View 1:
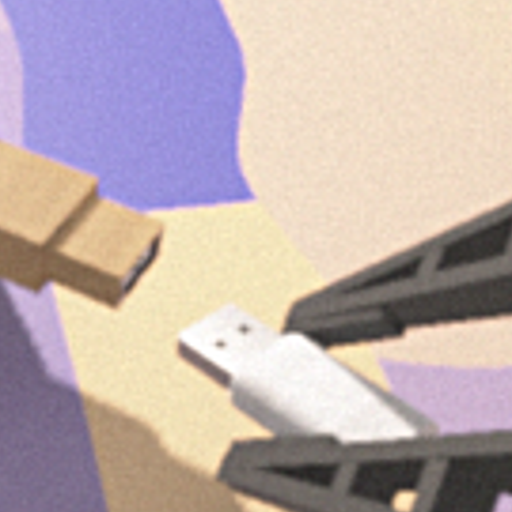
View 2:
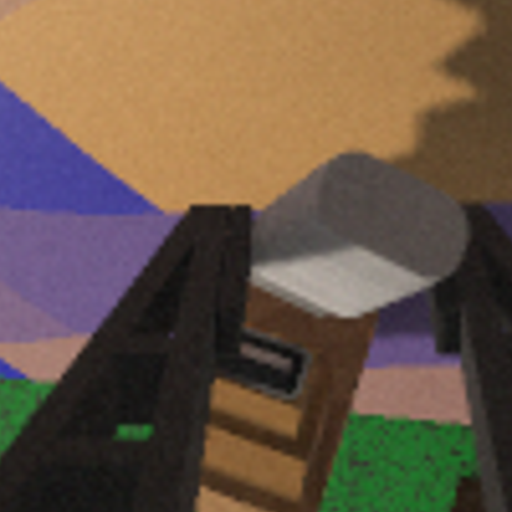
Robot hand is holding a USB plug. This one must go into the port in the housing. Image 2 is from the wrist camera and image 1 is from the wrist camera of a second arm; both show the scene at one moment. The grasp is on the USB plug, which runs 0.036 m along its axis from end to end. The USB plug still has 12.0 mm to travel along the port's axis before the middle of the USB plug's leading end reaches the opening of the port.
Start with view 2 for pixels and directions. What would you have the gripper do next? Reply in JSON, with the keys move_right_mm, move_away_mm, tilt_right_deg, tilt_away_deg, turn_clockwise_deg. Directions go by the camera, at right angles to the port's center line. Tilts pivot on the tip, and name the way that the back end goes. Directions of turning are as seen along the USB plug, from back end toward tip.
{"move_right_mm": -3.3, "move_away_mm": -5.3, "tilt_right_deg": -16, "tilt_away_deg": 12, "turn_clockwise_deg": -2}
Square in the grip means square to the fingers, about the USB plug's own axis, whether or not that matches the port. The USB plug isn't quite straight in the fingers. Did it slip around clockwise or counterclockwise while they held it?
It slipped around clockwise, 23 degrees.
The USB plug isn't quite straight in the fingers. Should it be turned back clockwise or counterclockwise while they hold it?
It should be turned back counterclockwise, 23 degrees.
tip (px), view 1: (202, 328)
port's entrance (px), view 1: (141, 266)
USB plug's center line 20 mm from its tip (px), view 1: (307, 398)
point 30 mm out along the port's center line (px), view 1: (326, 344)
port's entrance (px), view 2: (251, 357)
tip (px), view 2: (282, 278)
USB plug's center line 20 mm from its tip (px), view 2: (338, 246)
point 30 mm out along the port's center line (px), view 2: (253, 259)
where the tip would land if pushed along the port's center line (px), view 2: (280, 315)
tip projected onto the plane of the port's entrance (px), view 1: (133, 298)
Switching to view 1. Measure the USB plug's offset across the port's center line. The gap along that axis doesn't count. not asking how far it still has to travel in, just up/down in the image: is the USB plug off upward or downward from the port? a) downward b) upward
a
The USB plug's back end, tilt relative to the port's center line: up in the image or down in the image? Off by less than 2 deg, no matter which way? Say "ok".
down
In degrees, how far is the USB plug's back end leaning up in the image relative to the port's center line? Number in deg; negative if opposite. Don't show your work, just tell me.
-9
